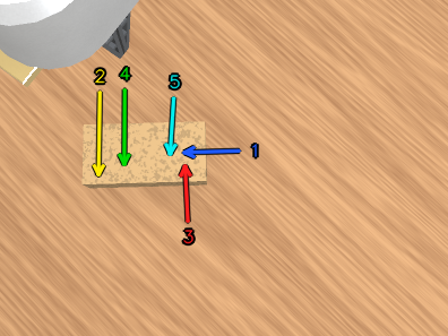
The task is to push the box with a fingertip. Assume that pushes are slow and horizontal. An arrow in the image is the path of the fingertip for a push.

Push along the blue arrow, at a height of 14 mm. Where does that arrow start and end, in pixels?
From (238, 150) to (184, 152)

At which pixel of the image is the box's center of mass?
(146, 155)

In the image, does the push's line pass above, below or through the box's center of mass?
Through it

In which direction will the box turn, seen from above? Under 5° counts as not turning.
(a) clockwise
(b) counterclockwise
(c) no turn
c
